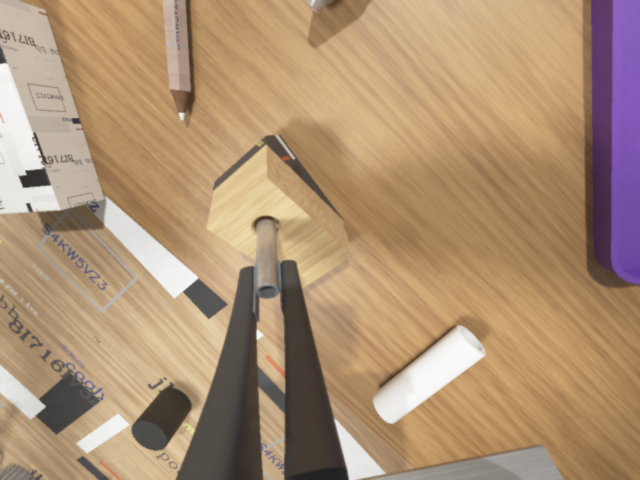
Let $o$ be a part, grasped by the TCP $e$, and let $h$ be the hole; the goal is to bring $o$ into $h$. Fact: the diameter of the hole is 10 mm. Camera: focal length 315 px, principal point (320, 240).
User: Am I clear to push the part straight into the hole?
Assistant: Yes. It's lined up and straight, so guide it straight in.
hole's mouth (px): (266, 227)
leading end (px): (266, 227)
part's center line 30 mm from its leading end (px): (267, 288)
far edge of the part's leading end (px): (266, 234)
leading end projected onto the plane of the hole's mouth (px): (266, 227)
